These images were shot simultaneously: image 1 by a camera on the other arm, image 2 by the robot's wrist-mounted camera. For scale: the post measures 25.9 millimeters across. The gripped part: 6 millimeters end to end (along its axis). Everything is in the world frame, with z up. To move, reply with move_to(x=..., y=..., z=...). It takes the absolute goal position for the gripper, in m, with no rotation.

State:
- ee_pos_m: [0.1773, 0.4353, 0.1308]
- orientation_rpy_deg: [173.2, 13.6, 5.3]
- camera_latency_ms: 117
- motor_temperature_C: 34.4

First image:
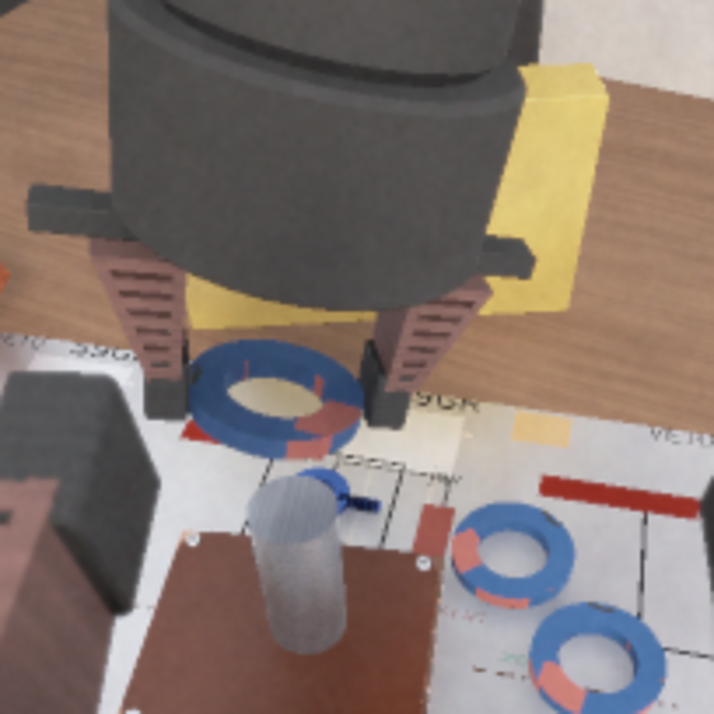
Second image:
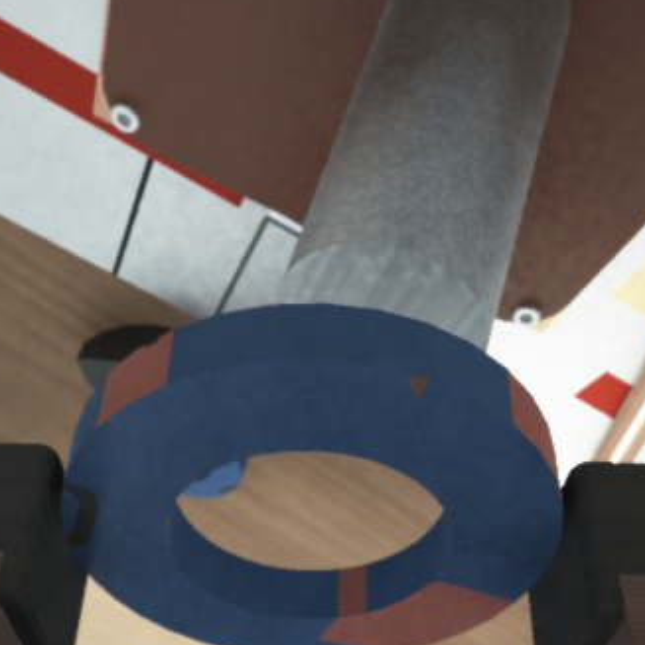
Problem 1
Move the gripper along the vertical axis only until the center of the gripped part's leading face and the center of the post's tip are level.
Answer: move_to(x=0.1773, y=0.4353, z=0.1006)

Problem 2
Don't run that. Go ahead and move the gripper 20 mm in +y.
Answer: move_to(x=0.1773, y=0.4553, z=0.1308)
